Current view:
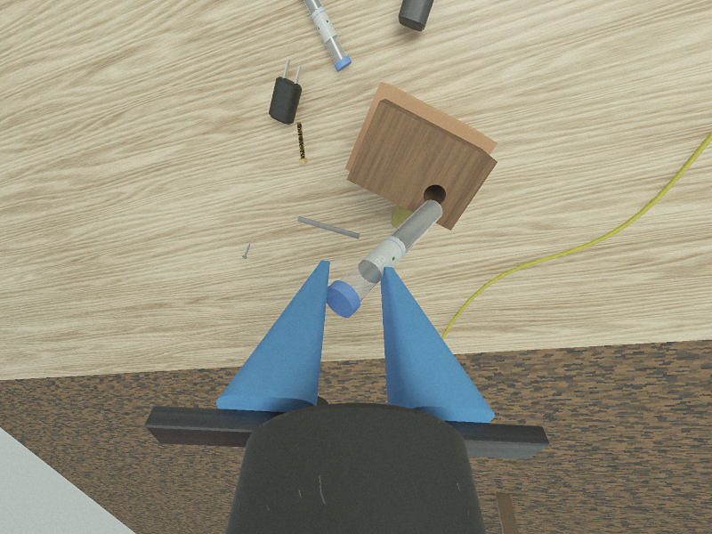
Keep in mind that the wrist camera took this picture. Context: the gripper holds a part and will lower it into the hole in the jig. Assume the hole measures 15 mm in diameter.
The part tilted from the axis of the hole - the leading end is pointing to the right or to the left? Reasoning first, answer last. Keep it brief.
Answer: Leading end at [433, 209]
50 mm back along its center line: [393, 248]
If it were straight, that would be at [439, 243]
The difference has a component of 46.6 px to the left
At about 1.93 px/mm, that's 46.6 / 1.93 = 24.1 mm
Its rear end leans asin(24.1 / 50) = 29° that way, so its leading end points to the right
Answer: right
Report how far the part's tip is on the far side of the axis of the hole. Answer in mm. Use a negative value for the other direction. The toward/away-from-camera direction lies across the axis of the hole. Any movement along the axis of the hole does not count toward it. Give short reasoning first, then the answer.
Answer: Leading end at [433, 209], hole at [434, 195]
Gap along the axis ≈ 17.6 mm
Pushed straight in, it lands at [431, 200]
Its miss has a component of 4.5 px further from the camera
Scale that way ≈ 1.39 px/mm
Offset = 4.5 / 1.39 = 3.2 mm
Answer: 3.2
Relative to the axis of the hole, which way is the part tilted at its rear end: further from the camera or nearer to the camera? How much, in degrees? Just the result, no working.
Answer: further, 1°
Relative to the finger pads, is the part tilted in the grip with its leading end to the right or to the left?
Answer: right
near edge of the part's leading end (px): [431, 200]
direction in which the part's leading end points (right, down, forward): [0.59, -0.54, 0.61]
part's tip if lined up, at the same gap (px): [436, 203]
